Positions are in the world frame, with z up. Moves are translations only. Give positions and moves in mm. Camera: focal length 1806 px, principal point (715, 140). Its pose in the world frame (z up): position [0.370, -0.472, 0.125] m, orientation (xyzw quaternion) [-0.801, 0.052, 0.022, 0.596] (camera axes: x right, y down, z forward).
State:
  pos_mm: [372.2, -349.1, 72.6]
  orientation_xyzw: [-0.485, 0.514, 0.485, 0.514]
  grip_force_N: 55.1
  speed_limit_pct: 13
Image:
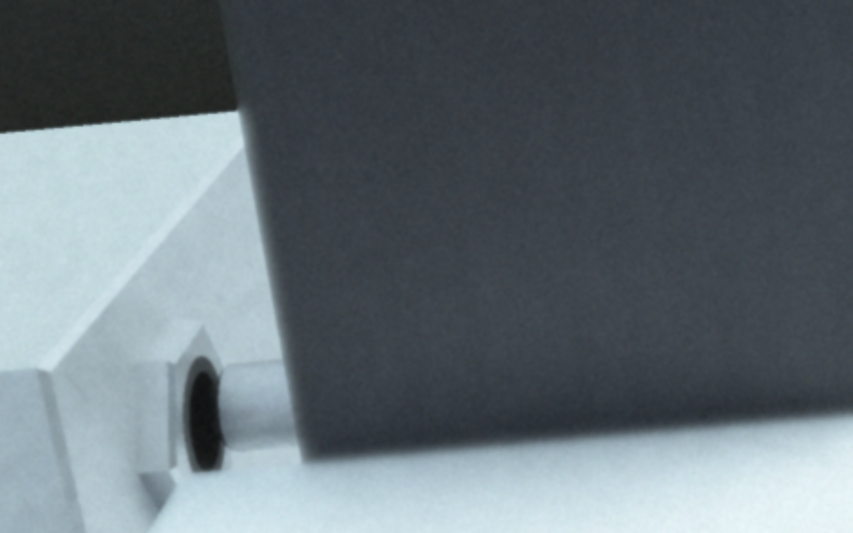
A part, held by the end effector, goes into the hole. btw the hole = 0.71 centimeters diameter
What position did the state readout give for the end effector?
[372.2, -349.1, 72.6]
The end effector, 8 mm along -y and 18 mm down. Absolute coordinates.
[372.2, -357.1, 54.6]
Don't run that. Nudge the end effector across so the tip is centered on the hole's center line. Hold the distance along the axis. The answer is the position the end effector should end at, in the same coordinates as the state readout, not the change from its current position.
[372.0, -352.2, 73.1]
